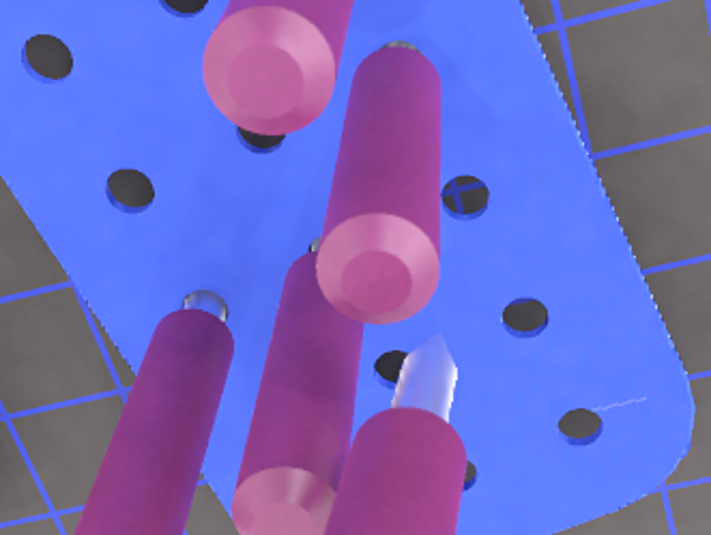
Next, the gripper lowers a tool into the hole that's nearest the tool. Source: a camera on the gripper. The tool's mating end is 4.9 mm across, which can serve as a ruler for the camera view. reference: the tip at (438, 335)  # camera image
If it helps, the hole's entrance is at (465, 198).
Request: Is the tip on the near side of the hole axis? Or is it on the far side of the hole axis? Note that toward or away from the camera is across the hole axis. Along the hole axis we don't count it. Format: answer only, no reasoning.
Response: far side
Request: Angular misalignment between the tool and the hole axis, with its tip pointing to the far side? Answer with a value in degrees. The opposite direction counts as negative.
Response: 3
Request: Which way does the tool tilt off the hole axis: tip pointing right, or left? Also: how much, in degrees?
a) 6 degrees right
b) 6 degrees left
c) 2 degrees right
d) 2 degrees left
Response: a
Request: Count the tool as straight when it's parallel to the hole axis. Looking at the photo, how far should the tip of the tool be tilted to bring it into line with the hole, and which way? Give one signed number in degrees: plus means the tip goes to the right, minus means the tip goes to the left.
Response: -6°
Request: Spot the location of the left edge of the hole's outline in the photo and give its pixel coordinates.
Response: (440, 198)
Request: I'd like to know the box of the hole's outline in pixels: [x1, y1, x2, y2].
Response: [440, 175, 489, 220]
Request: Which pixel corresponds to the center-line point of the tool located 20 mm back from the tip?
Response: (411, 446)
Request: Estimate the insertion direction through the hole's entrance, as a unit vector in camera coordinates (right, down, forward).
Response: [0.02, -0.48, 0.88]
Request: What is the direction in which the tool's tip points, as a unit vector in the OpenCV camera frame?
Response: [0.12, -0.44, 0.89]
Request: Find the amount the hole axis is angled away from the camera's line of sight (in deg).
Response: 23
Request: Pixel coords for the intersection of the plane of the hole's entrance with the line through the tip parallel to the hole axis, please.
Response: (439, 210)
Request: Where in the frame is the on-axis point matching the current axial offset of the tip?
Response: (468, 321)
